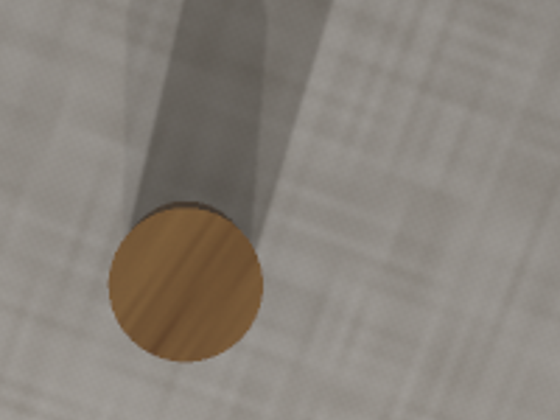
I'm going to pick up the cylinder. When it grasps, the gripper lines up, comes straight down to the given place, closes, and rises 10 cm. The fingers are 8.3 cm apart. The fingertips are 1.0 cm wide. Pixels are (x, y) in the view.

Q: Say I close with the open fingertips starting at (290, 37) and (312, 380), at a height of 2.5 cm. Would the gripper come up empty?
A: Yes
